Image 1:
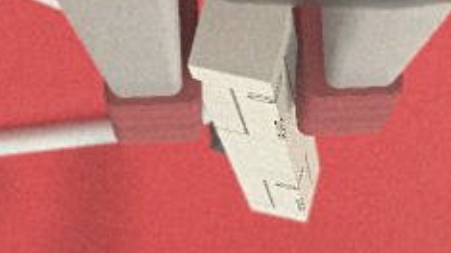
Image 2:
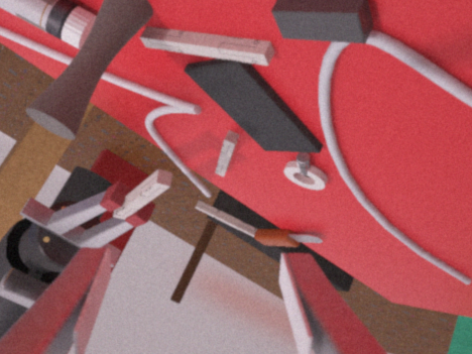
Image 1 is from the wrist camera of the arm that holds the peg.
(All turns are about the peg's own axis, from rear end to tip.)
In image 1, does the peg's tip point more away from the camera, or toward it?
away
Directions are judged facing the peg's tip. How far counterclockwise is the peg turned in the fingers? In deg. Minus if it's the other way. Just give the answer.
17
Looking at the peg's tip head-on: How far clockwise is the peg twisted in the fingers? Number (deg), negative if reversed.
-17
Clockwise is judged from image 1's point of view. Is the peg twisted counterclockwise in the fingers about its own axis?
no
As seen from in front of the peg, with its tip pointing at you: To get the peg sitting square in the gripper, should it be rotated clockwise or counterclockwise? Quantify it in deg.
clockwise, 17°
